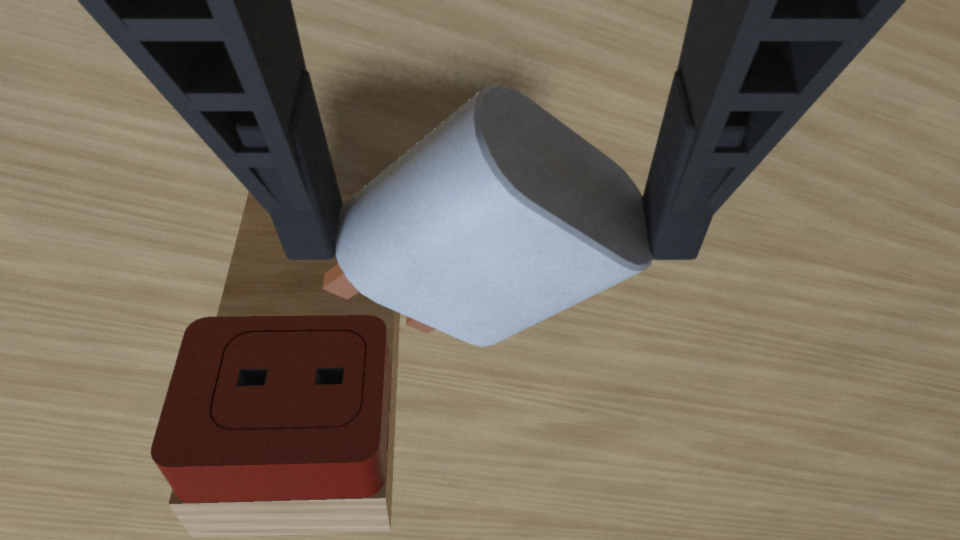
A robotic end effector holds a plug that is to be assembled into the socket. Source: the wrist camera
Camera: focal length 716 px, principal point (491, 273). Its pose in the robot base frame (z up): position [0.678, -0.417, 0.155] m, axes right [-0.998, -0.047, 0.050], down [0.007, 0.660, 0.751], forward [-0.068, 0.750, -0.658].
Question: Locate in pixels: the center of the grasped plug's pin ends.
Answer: (377, 305)
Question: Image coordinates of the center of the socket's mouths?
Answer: (291, 376)
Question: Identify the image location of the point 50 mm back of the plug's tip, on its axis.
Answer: (537, 203)
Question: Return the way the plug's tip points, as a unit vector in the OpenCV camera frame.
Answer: [-0.68, 0.40, 0.62]
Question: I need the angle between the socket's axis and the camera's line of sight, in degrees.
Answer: 35 deg
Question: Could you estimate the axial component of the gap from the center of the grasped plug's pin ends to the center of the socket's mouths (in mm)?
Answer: 51.5 mm
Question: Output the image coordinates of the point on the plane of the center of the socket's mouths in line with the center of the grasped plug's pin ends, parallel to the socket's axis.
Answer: (390, 421)
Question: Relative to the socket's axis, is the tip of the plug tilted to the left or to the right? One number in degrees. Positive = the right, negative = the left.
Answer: -36
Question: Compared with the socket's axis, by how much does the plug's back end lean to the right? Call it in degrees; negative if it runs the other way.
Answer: 36
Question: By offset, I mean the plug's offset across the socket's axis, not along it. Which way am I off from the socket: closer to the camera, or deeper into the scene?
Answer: Closer to the camera.
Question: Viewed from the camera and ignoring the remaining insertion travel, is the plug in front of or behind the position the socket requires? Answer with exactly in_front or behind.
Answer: in_front
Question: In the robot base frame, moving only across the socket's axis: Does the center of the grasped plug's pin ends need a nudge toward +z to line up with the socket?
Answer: no
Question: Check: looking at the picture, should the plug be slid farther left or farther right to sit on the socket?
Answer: Farther left
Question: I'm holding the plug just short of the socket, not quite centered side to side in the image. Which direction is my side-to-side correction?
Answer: Leftward.
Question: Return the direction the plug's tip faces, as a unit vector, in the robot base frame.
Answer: [0.64, 0.76, -0.14]
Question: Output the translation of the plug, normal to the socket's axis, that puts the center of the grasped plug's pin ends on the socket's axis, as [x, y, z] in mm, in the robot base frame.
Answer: [29.3, 0.0, -15.3]
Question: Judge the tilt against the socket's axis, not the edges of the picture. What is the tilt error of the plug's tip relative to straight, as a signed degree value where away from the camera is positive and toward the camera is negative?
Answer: +22°
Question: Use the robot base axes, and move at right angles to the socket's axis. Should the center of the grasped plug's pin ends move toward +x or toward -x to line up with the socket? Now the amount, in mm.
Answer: +x, 29.3 mm
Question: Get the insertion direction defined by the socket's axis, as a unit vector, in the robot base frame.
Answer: [0.00, 1.00, 0.00]
